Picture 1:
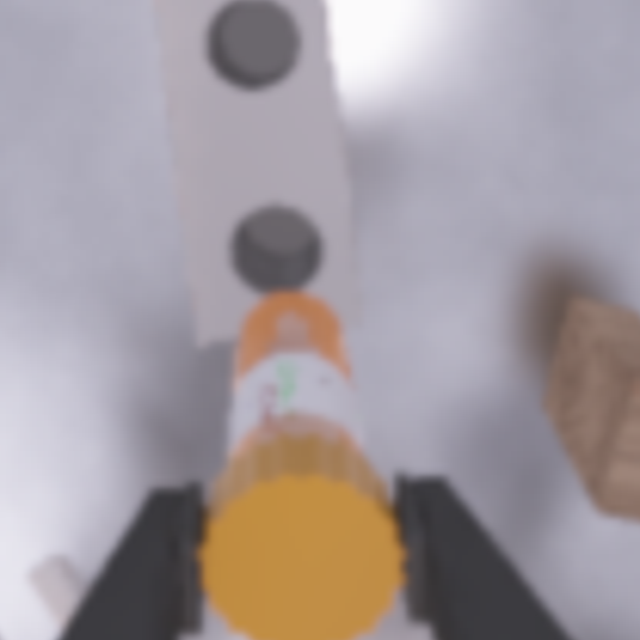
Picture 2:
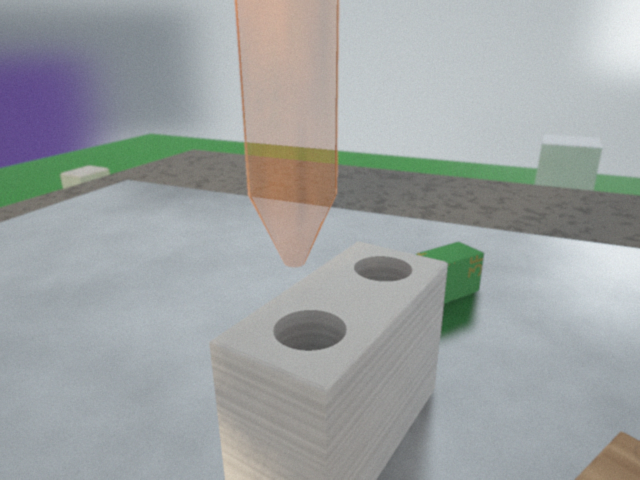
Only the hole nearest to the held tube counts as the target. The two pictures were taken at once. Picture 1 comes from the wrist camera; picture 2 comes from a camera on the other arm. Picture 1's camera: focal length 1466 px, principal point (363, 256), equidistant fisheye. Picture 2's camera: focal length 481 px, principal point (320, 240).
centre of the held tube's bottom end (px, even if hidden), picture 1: (290, 317)
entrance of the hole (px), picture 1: (276, 251)
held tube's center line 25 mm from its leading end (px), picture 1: (292, 354)
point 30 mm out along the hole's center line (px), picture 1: (271, 280)
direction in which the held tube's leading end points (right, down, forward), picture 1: [-0.06, -0.21, 0.98]
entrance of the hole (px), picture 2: (309, 328)
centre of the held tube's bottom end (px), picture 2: (294, 262)
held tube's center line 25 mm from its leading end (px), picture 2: (291, 155)
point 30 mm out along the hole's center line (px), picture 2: (307, 222)
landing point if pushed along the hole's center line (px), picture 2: (297, 348)
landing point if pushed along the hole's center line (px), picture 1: (293, 292)

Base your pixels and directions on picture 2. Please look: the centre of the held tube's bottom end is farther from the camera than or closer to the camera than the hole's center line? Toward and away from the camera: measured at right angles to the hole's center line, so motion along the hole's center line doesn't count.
closer

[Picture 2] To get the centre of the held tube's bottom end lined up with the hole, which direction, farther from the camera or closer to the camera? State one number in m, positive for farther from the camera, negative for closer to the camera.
+0.009

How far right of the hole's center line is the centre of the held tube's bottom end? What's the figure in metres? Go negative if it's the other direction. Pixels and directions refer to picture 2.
-0.003

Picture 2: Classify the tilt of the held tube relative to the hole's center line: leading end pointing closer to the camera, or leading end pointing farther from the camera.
farther

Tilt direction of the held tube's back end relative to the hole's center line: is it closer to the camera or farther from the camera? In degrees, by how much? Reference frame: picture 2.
3° closer
